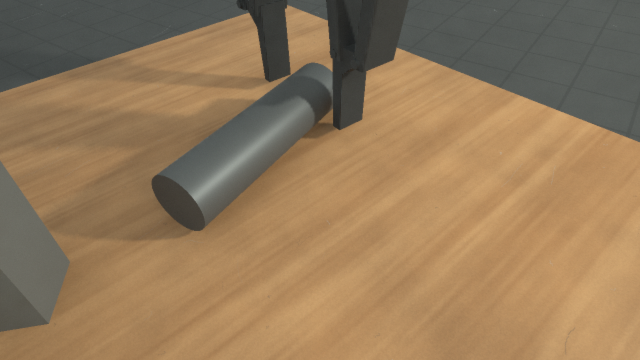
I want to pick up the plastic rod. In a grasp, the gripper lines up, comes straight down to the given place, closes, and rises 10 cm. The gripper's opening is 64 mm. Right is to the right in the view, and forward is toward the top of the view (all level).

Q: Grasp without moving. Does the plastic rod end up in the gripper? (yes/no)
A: yes
